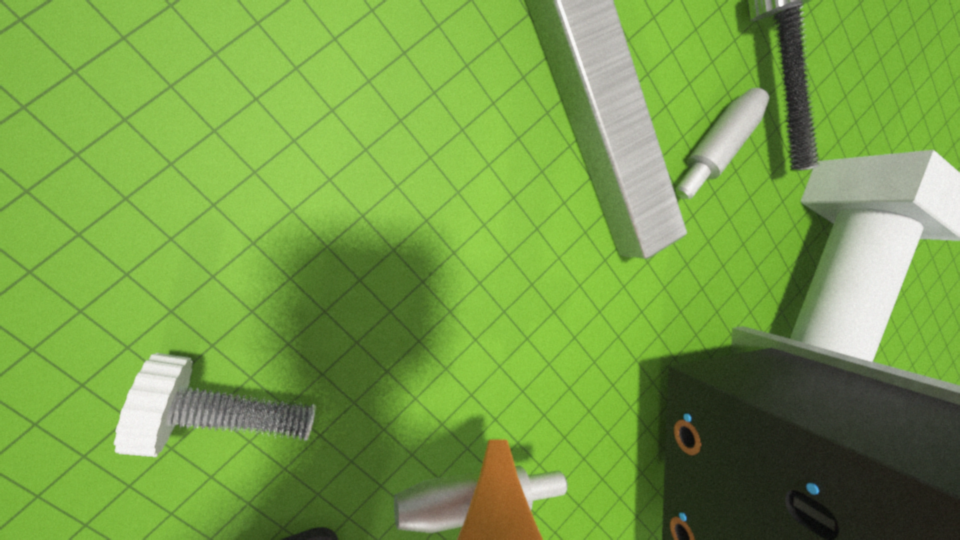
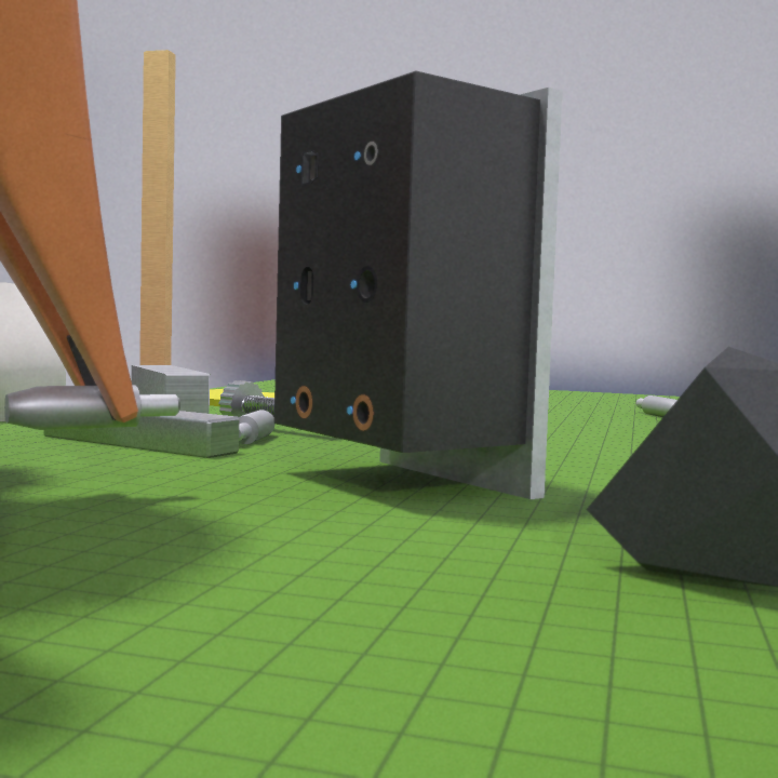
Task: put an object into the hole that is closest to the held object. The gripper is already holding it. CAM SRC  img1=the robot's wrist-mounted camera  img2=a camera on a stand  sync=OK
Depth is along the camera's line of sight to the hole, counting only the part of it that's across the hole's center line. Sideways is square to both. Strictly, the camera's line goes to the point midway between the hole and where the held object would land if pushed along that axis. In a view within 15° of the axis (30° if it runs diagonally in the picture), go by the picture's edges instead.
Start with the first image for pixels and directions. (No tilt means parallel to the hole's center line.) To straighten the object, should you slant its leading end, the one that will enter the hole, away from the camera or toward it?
toward

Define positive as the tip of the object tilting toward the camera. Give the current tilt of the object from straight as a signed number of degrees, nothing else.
-2.7

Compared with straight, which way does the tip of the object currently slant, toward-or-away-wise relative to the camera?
Away from the camera

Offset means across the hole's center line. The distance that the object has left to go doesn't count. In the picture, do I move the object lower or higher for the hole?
Move it higher in the picture.

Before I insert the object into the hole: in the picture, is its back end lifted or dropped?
Lifted
